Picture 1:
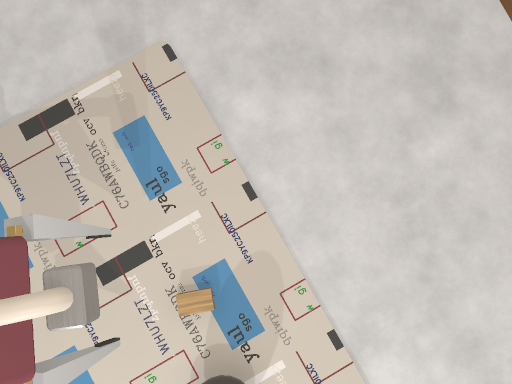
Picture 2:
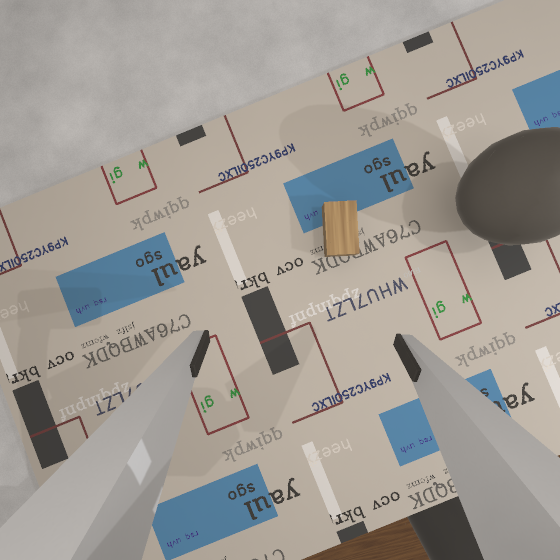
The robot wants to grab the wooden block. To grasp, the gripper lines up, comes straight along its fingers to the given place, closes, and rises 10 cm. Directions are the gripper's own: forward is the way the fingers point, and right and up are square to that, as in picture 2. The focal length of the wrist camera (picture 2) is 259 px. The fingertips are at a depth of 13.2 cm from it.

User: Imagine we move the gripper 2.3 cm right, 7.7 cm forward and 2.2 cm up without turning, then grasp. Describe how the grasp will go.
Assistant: It's held firmly, and lifts cleanly.

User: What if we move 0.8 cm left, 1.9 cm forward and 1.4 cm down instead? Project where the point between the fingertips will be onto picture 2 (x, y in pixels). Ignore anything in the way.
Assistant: (286, 333)

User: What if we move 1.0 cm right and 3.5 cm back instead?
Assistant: (332, 397)

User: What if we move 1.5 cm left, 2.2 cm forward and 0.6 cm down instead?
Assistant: (274, 320)
